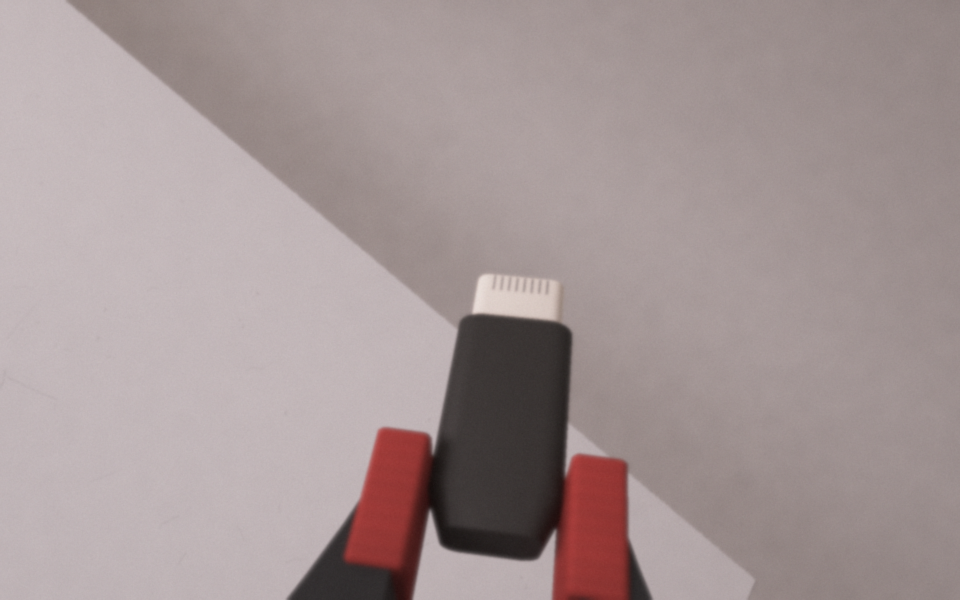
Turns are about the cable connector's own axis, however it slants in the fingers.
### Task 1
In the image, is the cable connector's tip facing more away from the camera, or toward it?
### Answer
away

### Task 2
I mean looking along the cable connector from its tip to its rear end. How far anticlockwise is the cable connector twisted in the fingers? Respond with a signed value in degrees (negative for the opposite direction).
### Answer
-2

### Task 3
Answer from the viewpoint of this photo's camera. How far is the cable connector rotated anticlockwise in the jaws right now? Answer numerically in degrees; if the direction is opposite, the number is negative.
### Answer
2
